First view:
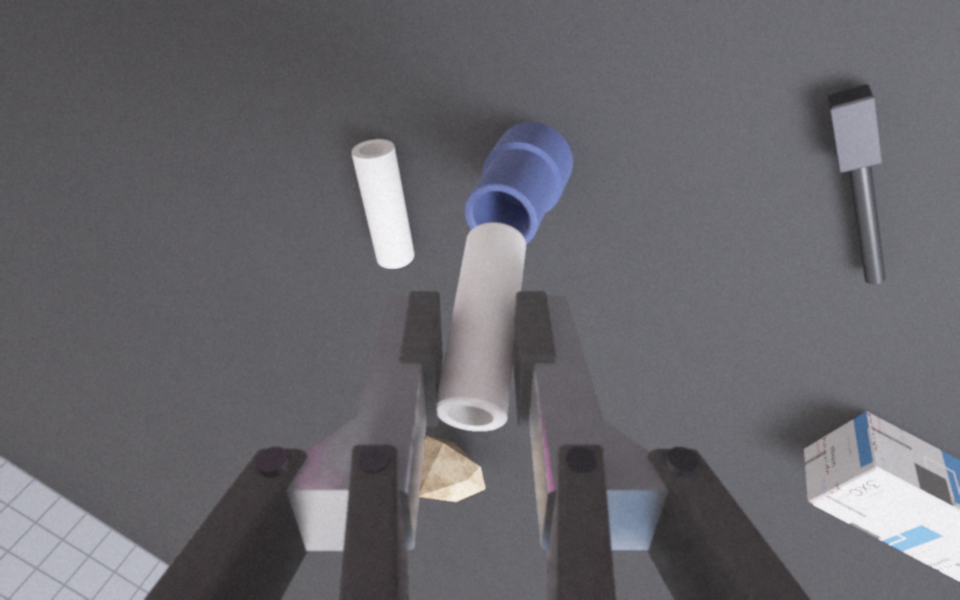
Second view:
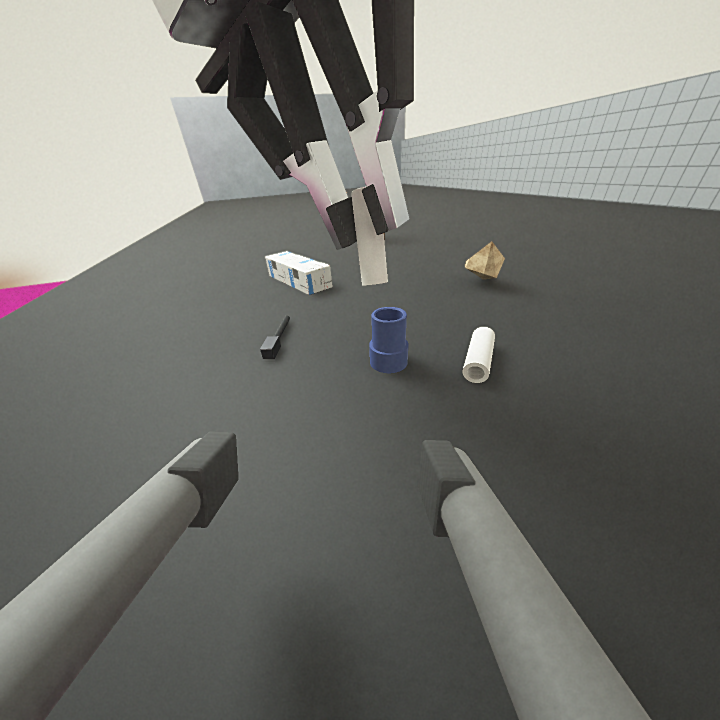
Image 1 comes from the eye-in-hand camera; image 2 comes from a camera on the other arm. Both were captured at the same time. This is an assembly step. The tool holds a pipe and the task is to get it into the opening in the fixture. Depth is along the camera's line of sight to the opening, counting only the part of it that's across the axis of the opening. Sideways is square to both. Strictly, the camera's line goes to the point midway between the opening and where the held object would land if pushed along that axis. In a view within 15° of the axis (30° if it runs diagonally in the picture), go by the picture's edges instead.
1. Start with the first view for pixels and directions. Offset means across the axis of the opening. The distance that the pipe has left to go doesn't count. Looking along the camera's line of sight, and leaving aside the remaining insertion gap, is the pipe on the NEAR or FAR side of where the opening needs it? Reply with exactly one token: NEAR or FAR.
NEAR
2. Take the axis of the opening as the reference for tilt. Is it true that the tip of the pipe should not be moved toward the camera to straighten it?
Yes
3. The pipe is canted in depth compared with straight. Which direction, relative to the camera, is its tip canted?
Toward the camera
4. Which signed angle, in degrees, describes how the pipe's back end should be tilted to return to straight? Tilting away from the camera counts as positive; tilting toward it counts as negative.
-7°
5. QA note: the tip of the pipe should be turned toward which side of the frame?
Right
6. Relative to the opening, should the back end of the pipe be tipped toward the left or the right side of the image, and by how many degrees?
Toward the left side, 15 degrees
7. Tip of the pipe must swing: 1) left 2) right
2
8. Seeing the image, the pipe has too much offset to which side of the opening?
The right
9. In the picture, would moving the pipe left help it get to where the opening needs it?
Yes
